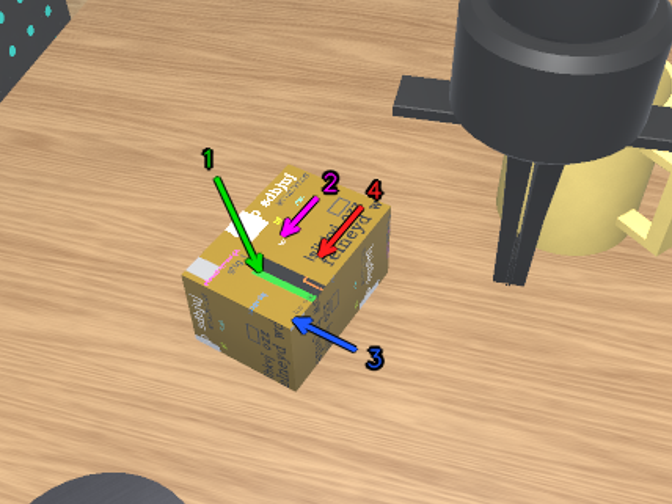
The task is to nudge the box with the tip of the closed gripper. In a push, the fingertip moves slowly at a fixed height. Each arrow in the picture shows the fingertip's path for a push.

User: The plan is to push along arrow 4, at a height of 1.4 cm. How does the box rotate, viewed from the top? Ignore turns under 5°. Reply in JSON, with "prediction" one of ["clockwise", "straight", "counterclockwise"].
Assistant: {"prediction": "straight"}
